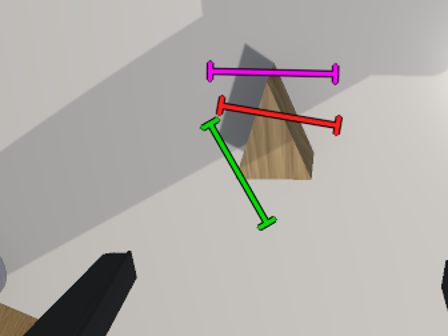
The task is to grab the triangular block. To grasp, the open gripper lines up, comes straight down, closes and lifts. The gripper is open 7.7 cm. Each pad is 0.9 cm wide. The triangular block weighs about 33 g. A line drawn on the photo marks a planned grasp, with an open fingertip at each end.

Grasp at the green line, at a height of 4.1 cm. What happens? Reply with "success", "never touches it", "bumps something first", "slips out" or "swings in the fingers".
never touches it
